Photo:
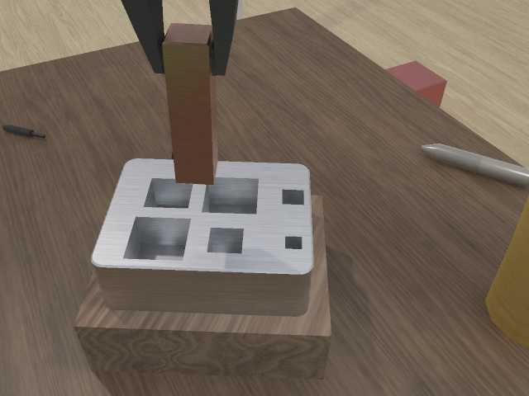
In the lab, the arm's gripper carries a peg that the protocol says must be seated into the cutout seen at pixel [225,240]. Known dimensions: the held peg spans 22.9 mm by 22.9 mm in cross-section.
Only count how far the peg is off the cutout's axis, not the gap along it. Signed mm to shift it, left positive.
-15 mm
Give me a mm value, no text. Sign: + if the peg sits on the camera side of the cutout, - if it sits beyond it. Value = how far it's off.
-7
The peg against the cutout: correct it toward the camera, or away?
toward the camera
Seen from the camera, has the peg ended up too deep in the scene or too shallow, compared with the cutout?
Too deep
